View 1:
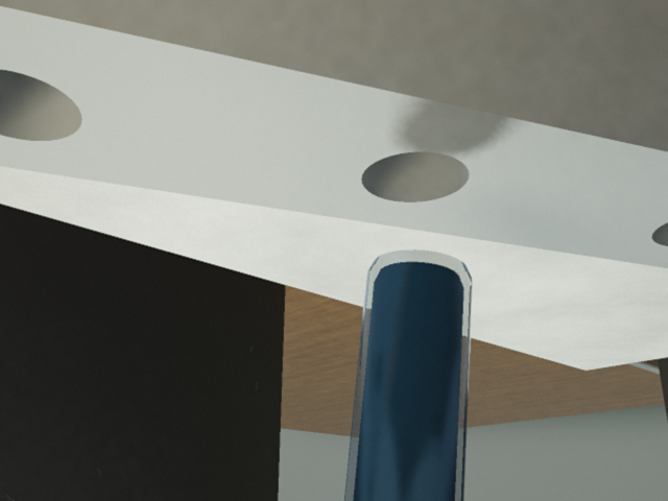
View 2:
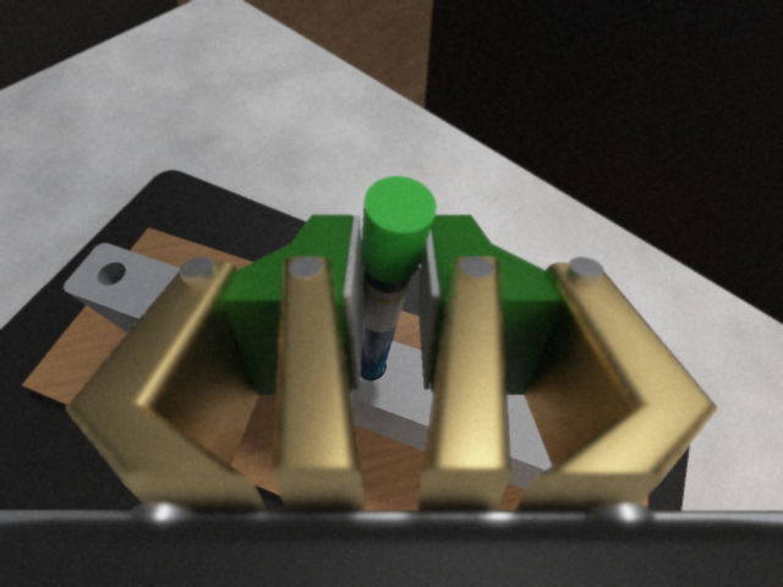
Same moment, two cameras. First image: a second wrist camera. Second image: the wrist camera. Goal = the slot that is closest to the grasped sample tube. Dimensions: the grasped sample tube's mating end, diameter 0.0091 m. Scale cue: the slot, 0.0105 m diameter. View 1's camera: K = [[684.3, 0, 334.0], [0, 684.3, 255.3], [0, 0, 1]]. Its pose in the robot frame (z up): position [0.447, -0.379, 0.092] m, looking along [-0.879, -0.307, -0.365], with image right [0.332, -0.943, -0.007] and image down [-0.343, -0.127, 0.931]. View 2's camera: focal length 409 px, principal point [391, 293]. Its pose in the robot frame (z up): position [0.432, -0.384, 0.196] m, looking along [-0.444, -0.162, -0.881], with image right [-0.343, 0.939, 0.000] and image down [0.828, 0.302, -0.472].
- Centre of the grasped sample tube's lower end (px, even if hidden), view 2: [370, 365]
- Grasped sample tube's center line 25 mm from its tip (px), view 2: [376, 335]

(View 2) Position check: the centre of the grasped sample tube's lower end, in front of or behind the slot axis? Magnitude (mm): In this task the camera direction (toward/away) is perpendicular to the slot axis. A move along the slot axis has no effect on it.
3.3 mm in front

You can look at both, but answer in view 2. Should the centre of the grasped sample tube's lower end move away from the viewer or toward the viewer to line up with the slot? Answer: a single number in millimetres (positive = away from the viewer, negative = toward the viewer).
3.3
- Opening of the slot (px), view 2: [371, 365]

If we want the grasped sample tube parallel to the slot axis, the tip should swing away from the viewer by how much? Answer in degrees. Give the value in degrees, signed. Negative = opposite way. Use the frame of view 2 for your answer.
-1
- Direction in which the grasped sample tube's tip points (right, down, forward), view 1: [0.11, -0.92, 0.36]
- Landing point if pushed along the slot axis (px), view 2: [371, 375]
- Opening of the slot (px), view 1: [414, 178]
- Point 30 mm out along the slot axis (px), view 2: [366, 331]
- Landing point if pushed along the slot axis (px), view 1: [415, 162]
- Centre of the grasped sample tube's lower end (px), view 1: [419, 267]
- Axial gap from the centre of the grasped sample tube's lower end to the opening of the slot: 10.5 mm
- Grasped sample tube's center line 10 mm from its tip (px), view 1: [411, 381]
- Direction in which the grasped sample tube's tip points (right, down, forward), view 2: [-0.10, 0.47, 0.88]
